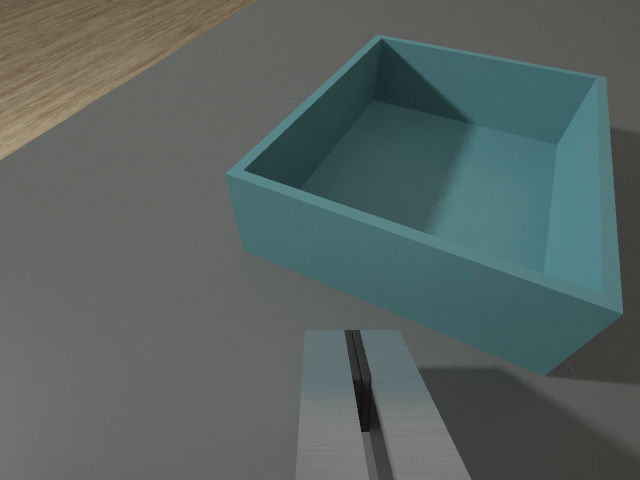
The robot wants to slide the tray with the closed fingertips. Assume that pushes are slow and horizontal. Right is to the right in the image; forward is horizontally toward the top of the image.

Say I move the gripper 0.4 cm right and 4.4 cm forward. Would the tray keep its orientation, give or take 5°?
No.

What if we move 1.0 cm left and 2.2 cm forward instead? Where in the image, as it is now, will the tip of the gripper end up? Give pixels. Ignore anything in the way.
(314, 285)
